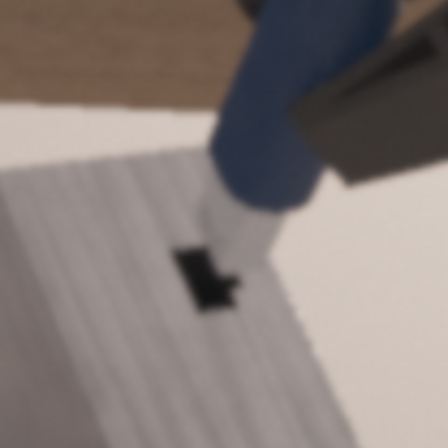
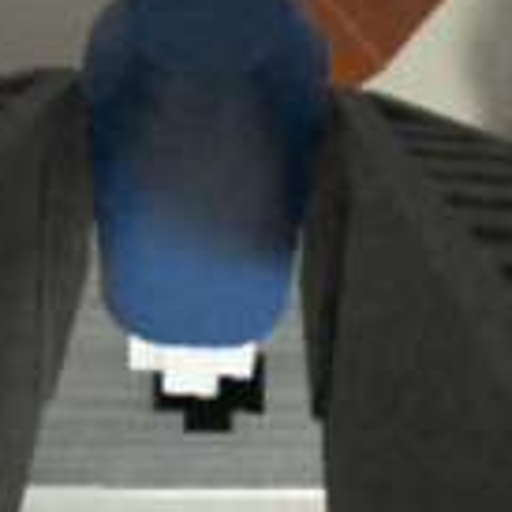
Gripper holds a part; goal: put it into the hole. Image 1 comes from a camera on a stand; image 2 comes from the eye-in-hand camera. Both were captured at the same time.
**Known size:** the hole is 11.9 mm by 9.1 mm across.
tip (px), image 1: (227, 242)
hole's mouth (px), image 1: (204, 278)
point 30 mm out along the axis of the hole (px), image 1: (266, 142)
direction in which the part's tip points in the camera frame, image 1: [-0.30, 0.60, 0.74]
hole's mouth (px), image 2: (208, 383)
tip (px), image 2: (192, 341)
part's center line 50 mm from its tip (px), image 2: (206, 66)
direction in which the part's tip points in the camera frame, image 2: [-0.08, 0.42, 0.90]
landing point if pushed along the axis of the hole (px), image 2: (195, 381)
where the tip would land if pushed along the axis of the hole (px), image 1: (206, 286)
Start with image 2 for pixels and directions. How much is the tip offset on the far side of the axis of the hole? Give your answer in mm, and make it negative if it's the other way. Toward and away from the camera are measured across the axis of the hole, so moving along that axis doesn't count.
0.3
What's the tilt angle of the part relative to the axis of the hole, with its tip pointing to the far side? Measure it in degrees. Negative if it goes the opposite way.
2
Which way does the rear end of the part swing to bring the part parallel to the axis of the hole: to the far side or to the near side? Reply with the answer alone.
far side
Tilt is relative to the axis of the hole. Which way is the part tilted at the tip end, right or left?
Left
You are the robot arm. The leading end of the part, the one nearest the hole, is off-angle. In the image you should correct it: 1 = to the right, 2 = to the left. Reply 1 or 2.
1
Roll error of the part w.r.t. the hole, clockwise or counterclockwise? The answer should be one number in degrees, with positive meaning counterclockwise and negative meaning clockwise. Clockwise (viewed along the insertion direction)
-3
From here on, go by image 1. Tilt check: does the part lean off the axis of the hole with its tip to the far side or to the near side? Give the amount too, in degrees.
near side, 3 degrees
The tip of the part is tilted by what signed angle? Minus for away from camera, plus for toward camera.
+3°
